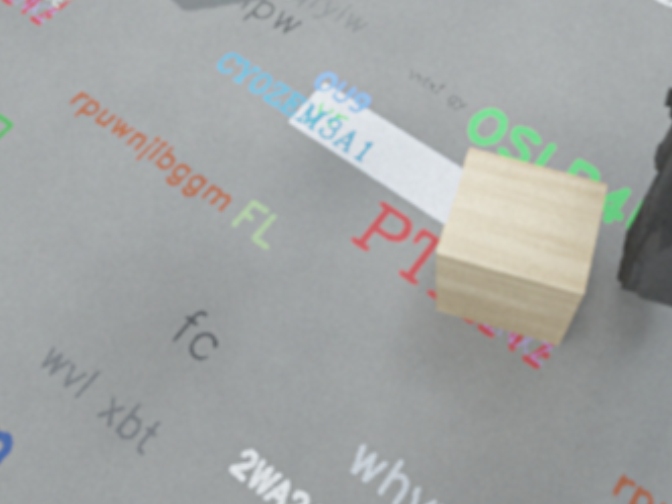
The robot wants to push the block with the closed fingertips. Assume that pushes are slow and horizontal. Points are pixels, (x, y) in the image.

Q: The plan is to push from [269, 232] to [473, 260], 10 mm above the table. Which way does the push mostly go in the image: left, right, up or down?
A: right

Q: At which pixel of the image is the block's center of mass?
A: [516, 251]

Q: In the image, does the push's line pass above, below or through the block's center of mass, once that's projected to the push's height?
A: Through it

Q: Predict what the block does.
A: It slides along with almost no turn.
